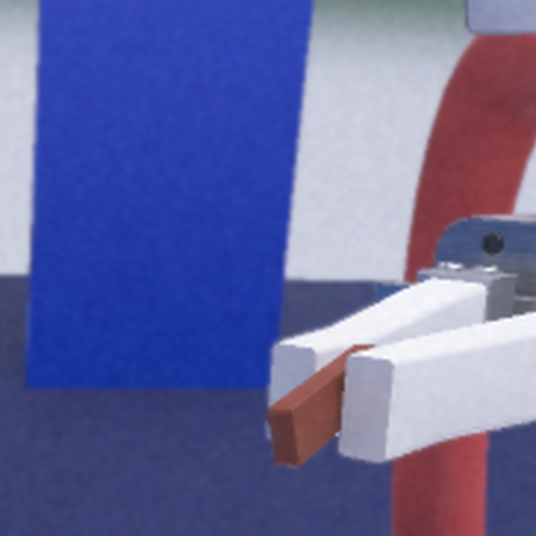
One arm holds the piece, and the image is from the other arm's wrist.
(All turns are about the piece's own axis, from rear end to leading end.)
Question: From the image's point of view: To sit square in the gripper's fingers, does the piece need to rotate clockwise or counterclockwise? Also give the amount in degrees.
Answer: Clockwise, 7.5°

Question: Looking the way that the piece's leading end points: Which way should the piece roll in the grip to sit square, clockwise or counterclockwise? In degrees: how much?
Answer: Counterclockwise, 7.5°

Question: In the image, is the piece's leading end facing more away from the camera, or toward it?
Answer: Toward
